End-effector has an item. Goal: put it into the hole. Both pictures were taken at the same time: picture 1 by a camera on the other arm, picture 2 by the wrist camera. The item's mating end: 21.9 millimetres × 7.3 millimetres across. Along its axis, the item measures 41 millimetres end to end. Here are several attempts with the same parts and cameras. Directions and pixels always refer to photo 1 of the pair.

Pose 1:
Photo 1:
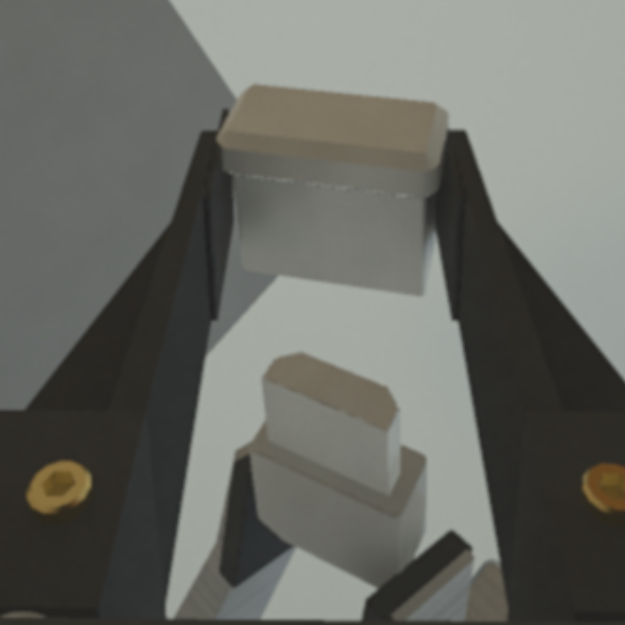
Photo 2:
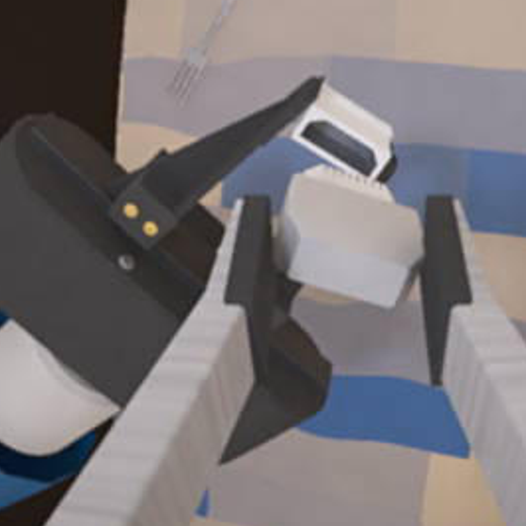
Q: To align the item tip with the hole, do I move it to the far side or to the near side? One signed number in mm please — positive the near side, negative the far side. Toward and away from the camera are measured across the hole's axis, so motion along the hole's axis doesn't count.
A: +0.6
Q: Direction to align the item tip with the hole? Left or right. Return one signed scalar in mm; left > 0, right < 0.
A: -2.0
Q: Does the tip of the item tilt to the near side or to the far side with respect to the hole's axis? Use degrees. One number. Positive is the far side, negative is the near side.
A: 0
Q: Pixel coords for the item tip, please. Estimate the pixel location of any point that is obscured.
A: (333, 385)
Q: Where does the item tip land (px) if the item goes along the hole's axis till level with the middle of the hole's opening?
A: (325, 252)

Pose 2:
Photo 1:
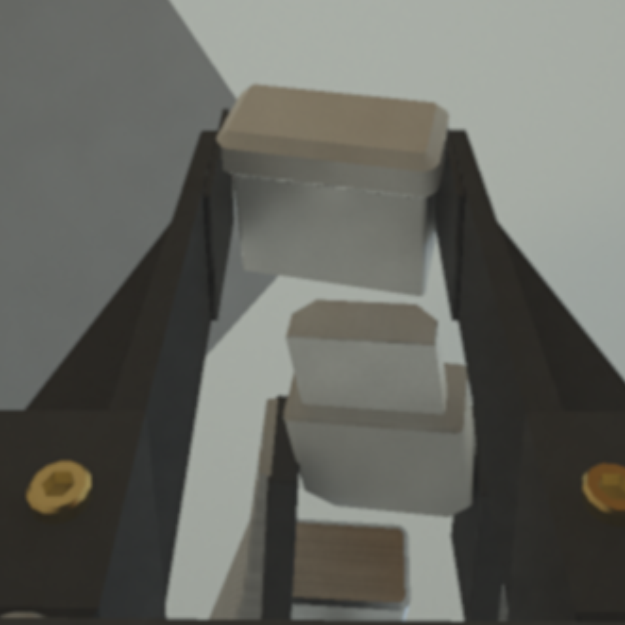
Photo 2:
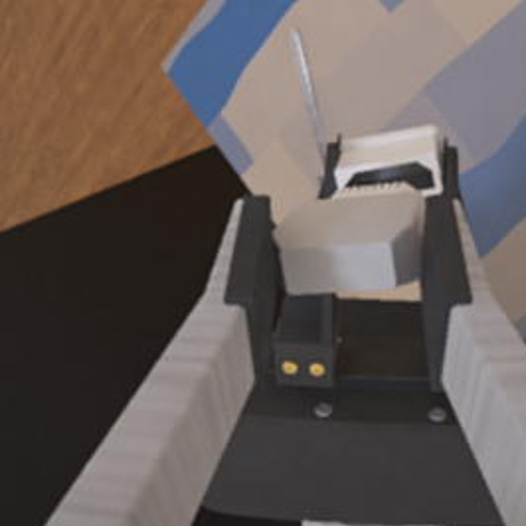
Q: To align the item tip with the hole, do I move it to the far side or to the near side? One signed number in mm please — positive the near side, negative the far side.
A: -0.7
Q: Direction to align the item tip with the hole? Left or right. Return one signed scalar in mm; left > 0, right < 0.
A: +2.9
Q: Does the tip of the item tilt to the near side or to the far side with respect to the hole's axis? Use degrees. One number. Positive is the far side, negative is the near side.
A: -2
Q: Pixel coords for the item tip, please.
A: (362, 319)
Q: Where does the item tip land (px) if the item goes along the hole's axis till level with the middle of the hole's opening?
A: (360, 258)

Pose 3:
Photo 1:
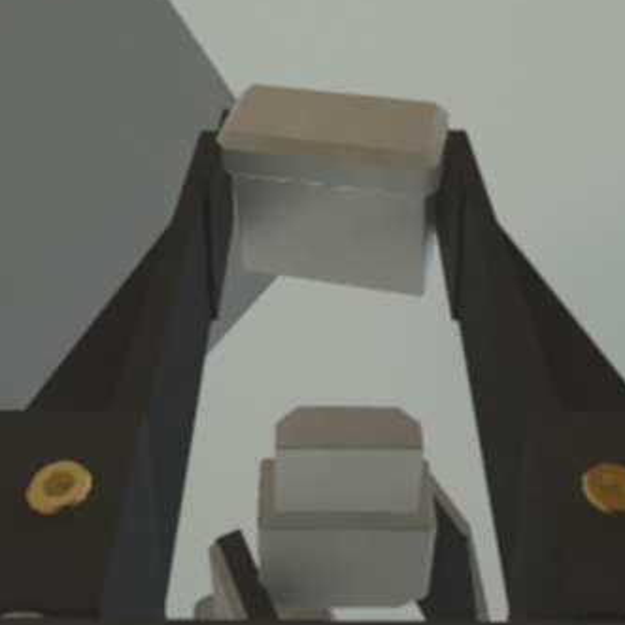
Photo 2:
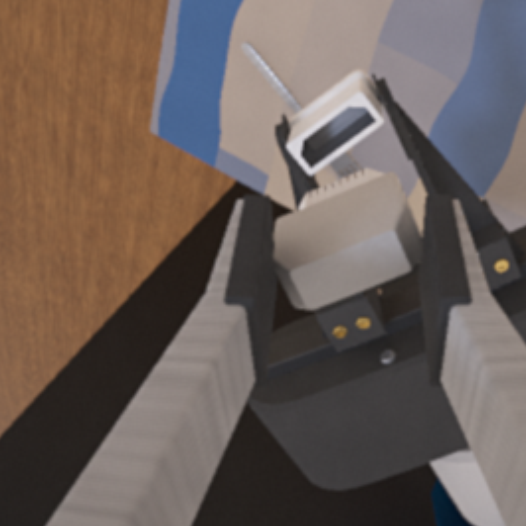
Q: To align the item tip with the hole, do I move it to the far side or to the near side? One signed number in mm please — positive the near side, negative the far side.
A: -6.5
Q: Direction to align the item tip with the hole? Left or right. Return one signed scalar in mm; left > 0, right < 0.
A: 0.0
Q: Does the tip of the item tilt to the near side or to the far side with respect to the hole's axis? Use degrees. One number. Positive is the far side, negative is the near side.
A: -1
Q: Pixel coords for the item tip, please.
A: (348, 426)
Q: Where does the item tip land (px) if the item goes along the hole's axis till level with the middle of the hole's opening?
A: (341, 289)

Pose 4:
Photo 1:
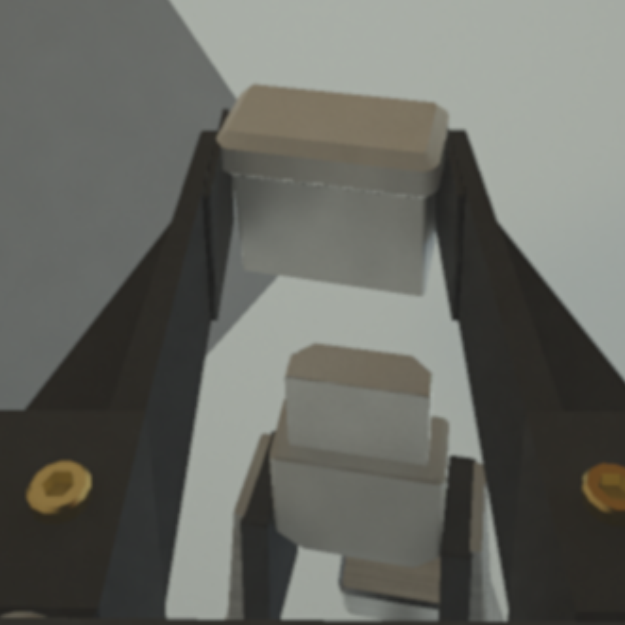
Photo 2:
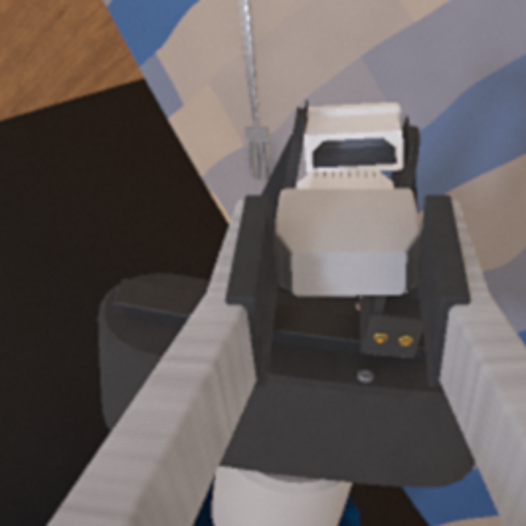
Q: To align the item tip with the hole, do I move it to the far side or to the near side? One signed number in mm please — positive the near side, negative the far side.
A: -0.6
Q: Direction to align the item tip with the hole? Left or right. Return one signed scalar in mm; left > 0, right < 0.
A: +2.2
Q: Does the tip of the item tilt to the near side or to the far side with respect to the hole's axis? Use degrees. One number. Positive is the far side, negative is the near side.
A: +1
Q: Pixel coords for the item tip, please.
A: (359, 366)
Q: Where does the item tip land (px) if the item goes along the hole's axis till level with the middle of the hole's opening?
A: (355, 257)

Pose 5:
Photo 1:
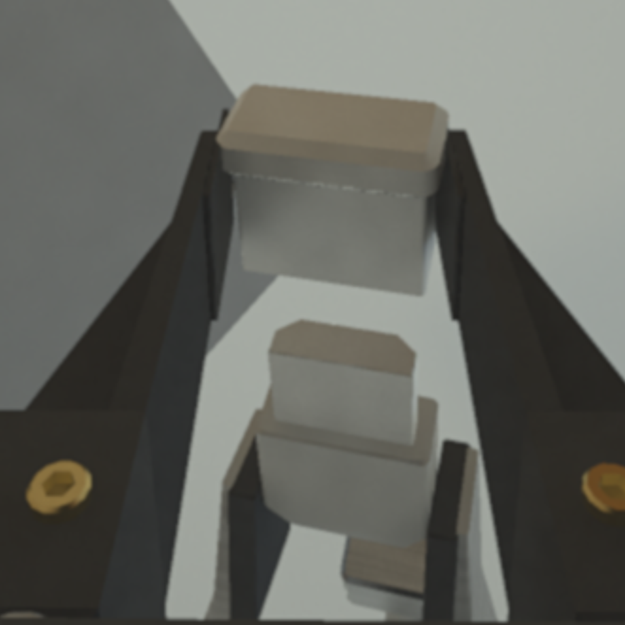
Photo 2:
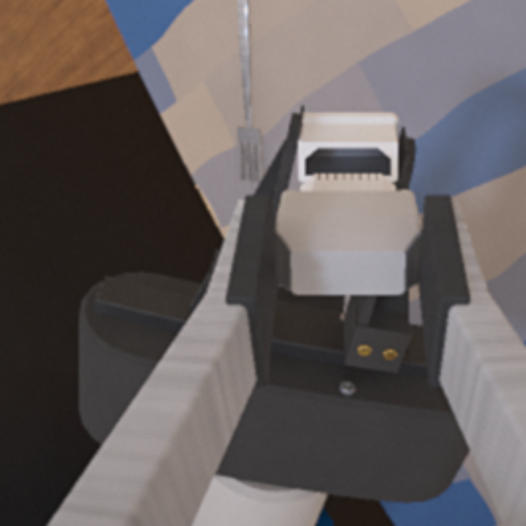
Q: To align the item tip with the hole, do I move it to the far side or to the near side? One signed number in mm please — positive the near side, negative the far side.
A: 0.0
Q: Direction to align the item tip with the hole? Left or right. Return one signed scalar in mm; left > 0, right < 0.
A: 0.0
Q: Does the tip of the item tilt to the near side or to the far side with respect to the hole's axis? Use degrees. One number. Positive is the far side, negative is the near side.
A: 0
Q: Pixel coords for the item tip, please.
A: (344, 344)
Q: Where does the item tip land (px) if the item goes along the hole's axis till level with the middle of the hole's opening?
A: (339, 255)

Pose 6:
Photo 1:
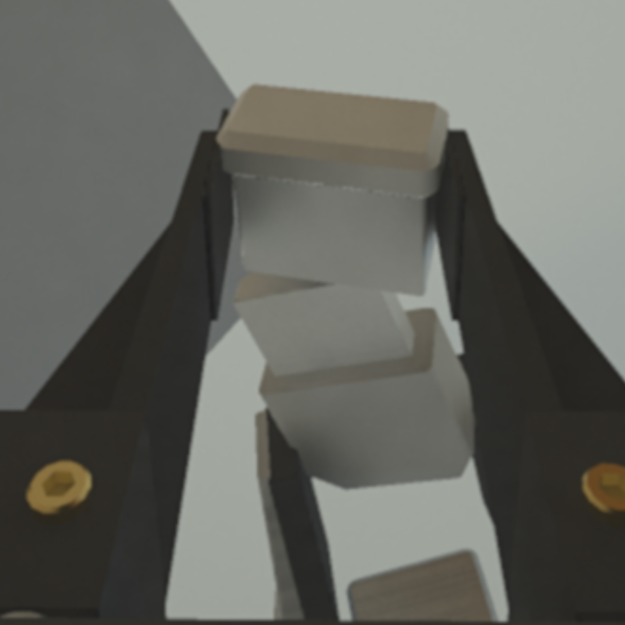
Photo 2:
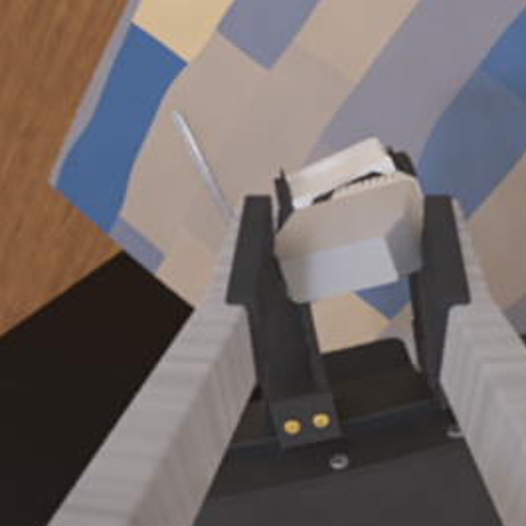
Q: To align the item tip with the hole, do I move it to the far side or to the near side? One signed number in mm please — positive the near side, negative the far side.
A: +1.3
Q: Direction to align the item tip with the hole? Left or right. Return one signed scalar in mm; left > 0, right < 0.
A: -5.0
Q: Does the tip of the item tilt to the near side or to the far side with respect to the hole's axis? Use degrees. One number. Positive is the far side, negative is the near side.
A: +5
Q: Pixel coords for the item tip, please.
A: (305, 270)
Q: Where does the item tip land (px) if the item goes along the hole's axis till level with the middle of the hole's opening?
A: (303, 250)
